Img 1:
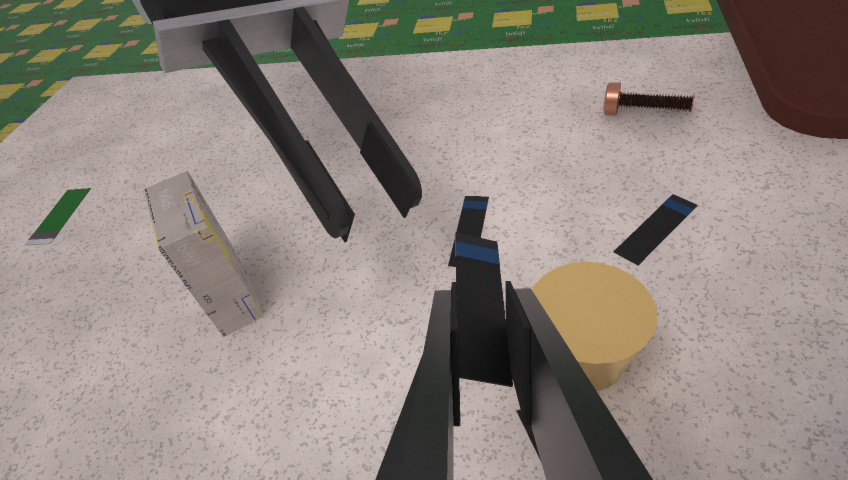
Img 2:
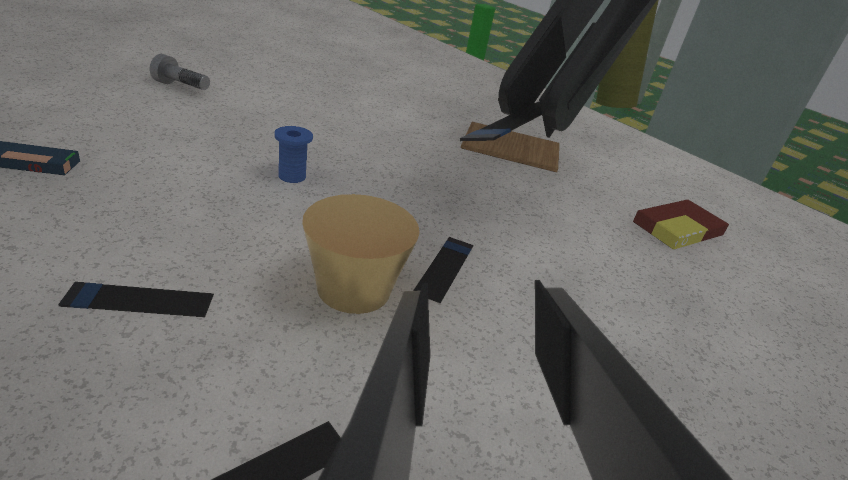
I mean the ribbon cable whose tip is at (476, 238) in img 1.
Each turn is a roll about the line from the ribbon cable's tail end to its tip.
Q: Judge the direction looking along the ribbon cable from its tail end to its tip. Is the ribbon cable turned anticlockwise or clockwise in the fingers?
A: clockwise
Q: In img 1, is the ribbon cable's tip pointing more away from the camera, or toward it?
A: away
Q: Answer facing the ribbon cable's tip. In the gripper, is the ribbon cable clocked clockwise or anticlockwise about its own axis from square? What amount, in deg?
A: 18° anticlockwise
